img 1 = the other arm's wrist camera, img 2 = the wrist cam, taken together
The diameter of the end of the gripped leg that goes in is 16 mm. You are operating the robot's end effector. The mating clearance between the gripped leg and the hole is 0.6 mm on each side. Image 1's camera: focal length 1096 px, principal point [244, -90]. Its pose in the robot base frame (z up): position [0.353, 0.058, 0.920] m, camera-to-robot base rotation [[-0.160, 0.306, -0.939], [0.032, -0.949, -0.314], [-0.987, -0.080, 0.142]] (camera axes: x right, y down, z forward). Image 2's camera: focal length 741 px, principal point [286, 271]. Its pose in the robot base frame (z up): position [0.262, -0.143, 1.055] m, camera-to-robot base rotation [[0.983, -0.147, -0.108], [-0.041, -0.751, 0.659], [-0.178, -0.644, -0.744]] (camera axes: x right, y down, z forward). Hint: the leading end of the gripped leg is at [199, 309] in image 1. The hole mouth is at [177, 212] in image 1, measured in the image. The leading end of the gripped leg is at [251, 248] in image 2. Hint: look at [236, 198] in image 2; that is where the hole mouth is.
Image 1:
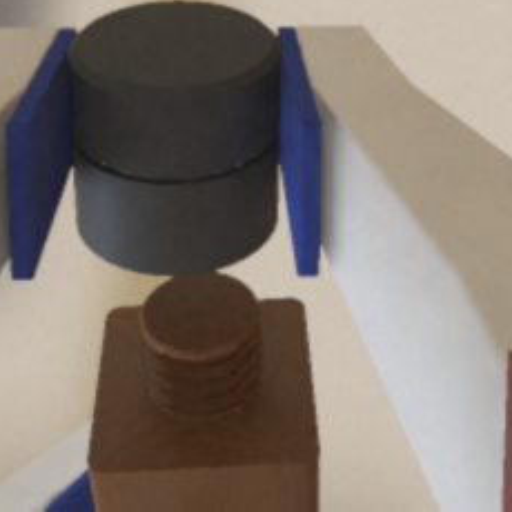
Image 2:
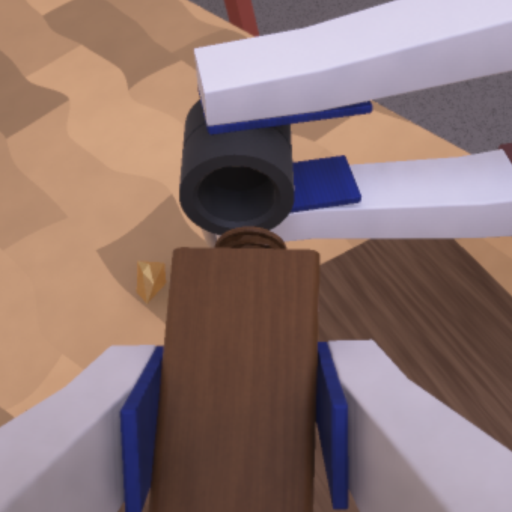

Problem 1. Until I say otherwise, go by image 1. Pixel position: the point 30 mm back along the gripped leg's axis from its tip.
[212, 482]
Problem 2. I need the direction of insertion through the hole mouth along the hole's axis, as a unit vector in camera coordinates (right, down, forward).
[0.00, -0.95, -0.32]
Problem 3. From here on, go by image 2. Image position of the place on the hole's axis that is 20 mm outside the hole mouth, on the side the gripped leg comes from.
[235, 267]
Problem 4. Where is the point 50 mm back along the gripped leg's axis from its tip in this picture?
[237, 474]
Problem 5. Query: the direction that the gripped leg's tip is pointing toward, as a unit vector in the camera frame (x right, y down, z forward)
[0.02, -0.80, 0.60]
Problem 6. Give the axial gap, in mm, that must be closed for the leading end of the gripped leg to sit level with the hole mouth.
12.4 mm
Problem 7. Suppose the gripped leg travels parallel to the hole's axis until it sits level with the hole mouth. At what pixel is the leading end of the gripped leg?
[250, 206]
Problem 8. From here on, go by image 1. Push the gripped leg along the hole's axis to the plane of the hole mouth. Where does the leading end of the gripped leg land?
[198, 226]
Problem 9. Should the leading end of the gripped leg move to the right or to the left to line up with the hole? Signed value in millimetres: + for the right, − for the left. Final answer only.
-2.6
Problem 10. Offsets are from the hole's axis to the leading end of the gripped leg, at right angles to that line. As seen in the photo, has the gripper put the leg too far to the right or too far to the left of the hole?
It has put it too far to the right.
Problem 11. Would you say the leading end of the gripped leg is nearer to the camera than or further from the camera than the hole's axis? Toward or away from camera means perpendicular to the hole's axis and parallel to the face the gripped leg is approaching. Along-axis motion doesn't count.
Nearer
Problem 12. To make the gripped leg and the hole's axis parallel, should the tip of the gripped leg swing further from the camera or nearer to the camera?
Further
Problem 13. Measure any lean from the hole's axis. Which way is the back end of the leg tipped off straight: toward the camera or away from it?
The back end is tipped away from the camera.
